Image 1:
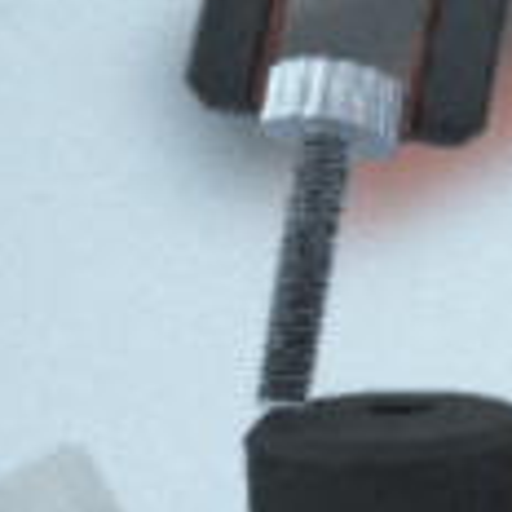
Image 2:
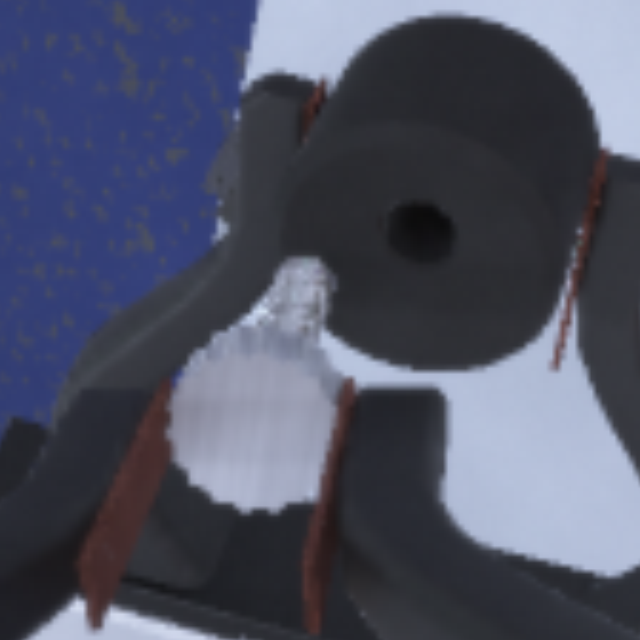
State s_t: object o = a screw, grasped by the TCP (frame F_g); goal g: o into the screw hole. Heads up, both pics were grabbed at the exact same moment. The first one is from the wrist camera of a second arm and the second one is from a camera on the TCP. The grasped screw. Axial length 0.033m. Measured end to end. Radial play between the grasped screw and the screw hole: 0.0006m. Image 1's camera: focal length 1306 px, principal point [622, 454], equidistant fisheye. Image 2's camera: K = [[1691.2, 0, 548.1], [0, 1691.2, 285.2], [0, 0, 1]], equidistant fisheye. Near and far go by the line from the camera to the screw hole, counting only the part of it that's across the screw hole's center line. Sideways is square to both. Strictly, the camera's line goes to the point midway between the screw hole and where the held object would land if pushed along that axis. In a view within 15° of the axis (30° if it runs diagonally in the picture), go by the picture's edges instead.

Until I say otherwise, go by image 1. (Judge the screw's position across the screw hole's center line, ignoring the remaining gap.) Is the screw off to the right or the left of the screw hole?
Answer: It's off to the left.
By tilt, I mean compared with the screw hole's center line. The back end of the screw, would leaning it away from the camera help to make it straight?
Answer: No
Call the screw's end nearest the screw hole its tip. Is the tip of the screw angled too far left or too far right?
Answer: Too far left
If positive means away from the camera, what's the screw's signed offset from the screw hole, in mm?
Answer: -5.6 mm
